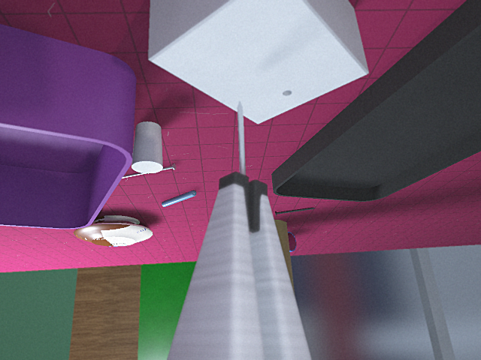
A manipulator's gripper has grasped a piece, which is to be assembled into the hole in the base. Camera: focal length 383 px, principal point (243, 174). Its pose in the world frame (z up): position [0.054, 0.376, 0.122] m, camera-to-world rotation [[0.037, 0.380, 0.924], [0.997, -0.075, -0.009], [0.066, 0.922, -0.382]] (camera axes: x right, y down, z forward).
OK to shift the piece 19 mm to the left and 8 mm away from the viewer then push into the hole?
No. That move goes the wrong way. Tilt the piece's back end 8.1° away from the viewer, pivoting on its tip. Move the piece 19 mm to the right and 8 mm away from the viewer. Then slide it straight in.
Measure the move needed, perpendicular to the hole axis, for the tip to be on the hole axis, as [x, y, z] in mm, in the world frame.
[6.5, 19.1, 0.0]
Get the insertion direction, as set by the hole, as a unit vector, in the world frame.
[0.00, 0.00, -1.00]
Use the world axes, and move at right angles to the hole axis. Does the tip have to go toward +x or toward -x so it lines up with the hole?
+x
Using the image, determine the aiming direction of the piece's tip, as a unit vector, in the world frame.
[0.14, 0.02, -0.99]
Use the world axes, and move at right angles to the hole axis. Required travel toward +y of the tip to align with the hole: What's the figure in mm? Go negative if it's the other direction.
19
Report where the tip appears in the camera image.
(239, 101)
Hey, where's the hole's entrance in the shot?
(287, 93)
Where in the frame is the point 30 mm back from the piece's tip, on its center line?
(242, 169)
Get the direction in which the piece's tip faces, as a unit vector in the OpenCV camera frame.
[-0.04, -0.86, 0.51]
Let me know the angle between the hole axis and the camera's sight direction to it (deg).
56.3°
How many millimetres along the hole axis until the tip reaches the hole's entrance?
6 mm
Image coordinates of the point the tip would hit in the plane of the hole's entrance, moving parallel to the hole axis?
(238, 87)
